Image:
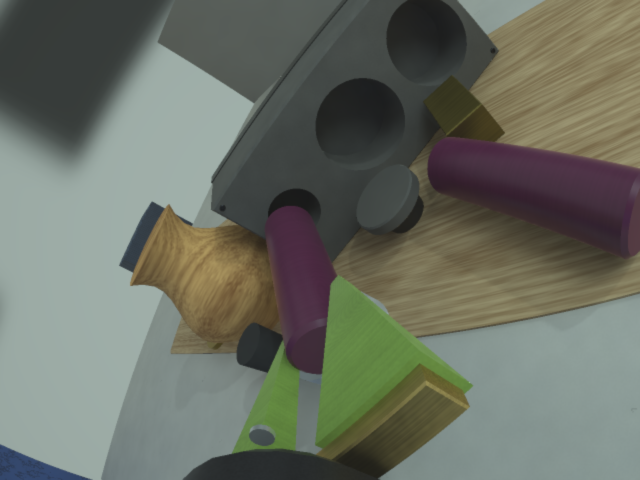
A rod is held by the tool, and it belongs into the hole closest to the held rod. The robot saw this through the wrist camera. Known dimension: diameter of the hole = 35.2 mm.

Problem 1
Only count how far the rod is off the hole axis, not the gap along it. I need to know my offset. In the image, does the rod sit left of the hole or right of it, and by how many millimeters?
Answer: Left of it, 6.7 mm

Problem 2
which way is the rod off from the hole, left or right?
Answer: left

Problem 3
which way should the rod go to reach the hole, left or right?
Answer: right

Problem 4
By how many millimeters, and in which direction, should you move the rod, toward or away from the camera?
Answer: 4.9 mm toward the camera

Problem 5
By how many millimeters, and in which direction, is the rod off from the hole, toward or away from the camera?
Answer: 4.9 mm away from the camera

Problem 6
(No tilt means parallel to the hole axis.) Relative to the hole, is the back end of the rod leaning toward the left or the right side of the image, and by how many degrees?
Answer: Toward the left side, 2 degrees
